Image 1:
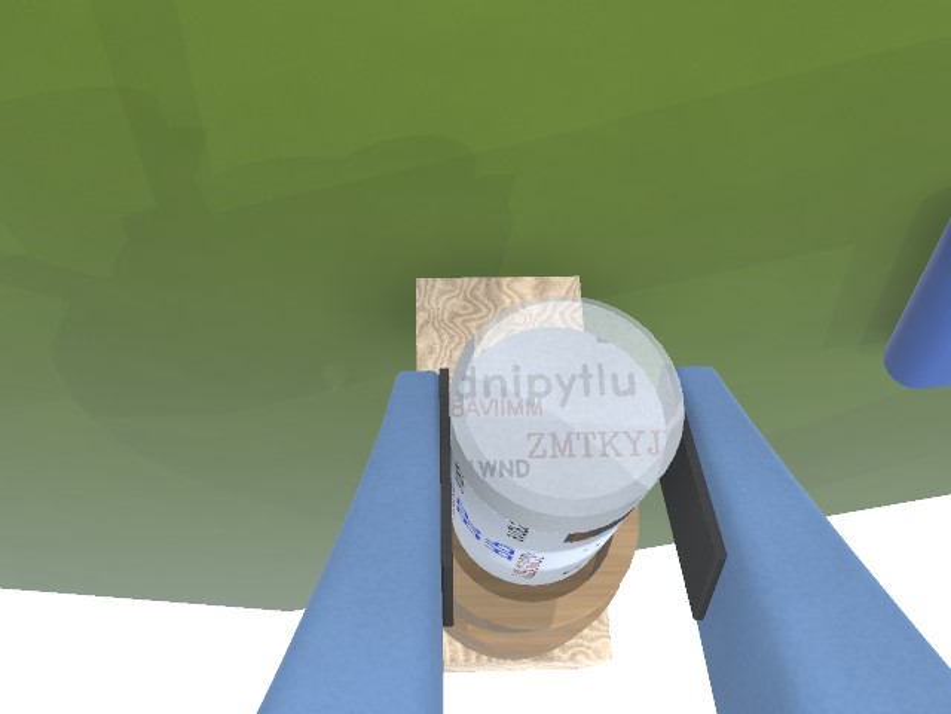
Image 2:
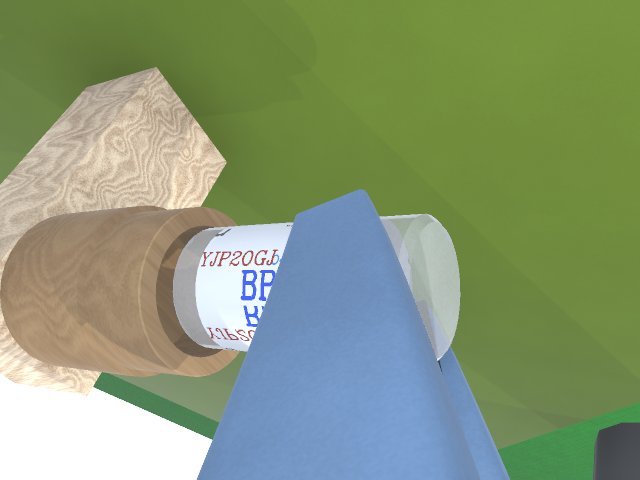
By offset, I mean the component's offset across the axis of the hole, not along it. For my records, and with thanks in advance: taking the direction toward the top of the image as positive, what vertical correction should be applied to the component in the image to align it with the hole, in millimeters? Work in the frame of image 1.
-1 mm
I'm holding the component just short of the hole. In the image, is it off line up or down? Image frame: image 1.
up
